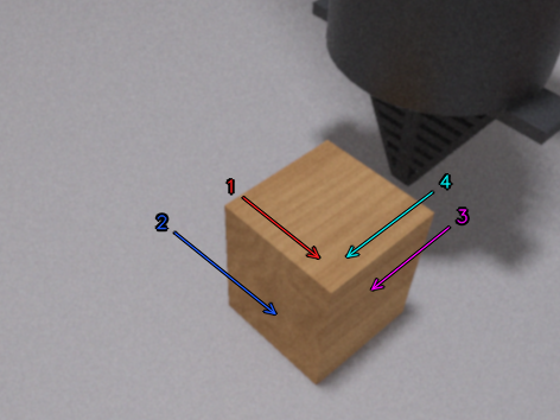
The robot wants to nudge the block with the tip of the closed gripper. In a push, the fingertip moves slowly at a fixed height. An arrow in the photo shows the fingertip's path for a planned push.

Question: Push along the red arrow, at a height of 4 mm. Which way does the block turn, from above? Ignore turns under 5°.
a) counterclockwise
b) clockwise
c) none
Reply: b

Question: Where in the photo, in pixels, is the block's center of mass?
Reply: (321, 263)

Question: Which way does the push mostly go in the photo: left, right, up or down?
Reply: right
